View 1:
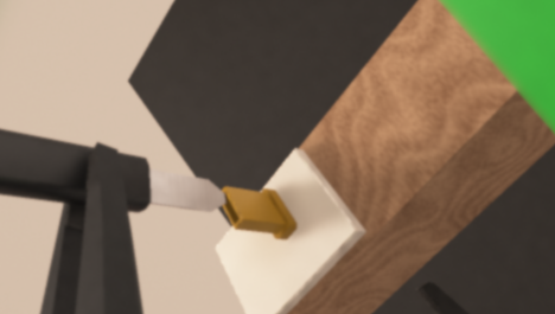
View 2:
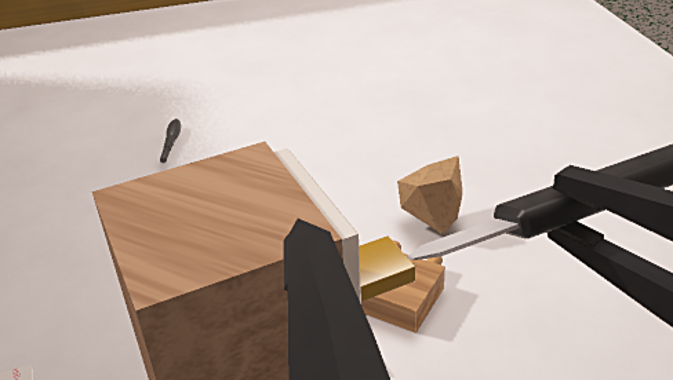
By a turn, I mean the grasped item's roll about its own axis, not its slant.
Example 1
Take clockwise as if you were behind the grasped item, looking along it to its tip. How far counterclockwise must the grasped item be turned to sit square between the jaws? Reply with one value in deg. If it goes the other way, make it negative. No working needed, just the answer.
26

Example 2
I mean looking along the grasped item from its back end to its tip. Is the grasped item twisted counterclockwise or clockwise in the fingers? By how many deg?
Clockwise, 26°

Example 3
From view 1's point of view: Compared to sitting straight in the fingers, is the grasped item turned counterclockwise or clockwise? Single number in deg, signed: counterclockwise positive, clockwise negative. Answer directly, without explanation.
-26

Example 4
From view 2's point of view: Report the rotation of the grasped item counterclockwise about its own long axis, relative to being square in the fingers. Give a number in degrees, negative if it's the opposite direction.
26
